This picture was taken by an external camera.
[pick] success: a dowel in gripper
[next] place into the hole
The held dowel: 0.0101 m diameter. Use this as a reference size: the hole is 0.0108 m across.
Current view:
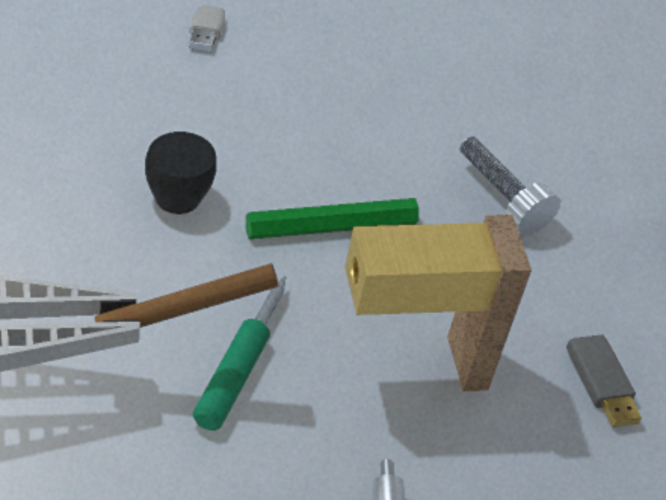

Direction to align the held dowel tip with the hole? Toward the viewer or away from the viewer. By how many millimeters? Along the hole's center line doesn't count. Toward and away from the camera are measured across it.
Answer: Unclear from this view: probably between 7.0 mm toward and 4.0 mm away. I'd look again from closer, or from another side.

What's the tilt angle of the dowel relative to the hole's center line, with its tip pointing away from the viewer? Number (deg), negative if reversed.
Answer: -16

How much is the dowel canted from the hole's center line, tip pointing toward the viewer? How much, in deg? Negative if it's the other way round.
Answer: 16

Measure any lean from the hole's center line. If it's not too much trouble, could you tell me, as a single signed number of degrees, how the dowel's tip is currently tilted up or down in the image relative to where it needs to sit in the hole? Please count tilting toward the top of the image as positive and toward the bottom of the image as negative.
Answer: +15°

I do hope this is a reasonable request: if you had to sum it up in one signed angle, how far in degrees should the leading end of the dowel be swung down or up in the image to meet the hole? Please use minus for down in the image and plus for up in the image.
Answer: -15°

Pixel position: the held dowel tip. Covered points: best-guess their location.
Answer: (275, 274)

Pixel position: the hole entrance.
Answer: (354, 271)

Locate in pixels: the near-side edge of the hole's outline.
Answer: (358, 270)

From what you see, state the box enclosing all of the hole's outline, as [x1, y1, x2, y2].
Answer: [351, 257, 358, 284]

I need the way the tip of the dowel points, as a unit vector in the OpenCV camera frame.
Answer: [0.93, -0.27, -0.26]

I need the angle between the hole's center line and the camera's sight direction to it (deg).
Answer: 76 degrees

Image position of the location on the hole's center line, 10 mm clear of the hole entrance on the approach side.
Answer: (330, 271)

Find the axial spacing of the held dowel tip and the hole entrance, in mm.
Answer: 31.7 mm

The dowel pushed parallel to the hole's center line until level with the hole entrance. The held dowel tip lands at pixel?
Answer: (353, 272)

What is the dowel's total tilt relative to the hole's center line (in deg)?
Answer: 22 degrees
